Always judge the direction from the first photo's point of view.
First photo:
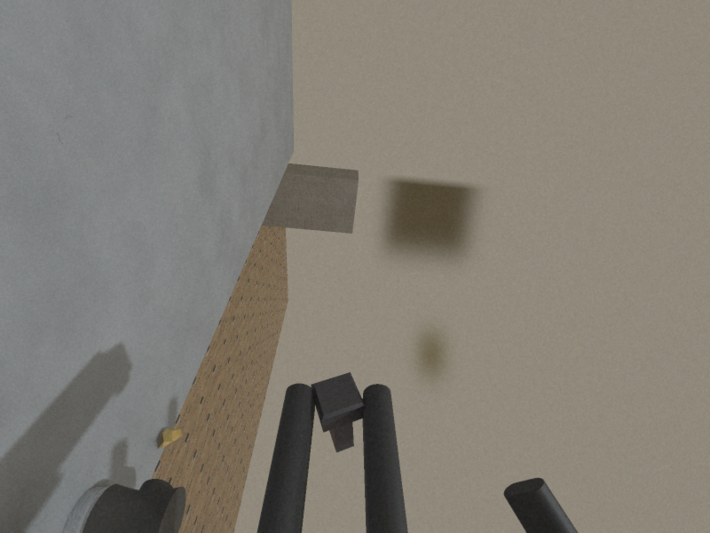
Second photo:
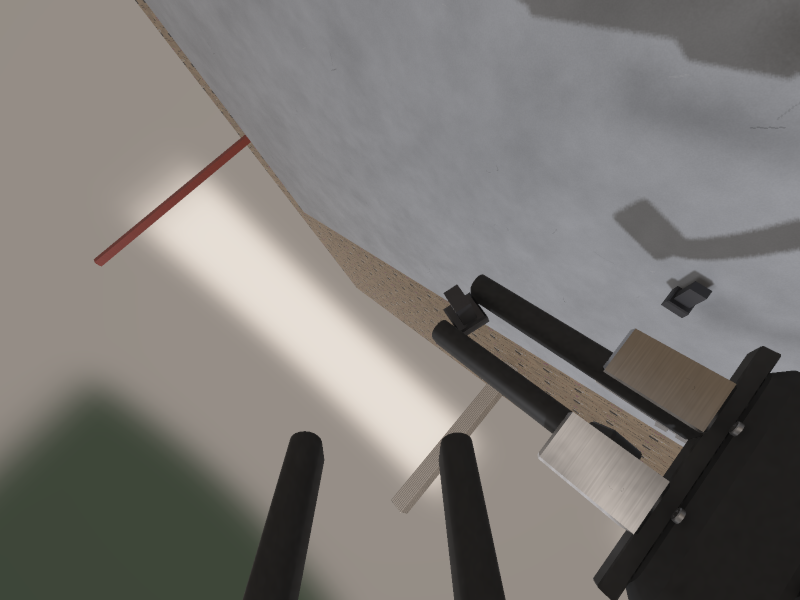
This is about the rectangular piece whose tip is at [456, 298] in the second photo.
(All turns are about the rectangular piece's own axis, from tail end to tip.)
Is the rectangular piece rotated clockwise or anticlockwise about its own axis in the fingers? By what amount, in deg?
anticlockwise, 20°
